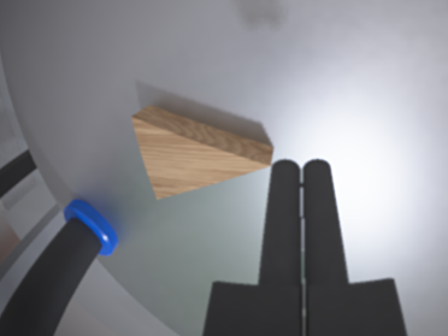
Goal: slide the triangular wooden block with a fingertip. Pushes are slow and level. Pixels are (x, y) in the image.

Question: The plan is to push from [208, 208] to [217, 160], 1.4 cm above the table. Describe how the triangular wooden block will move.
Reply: It slides, and turns counterclockwise by about 25° (seen from above).
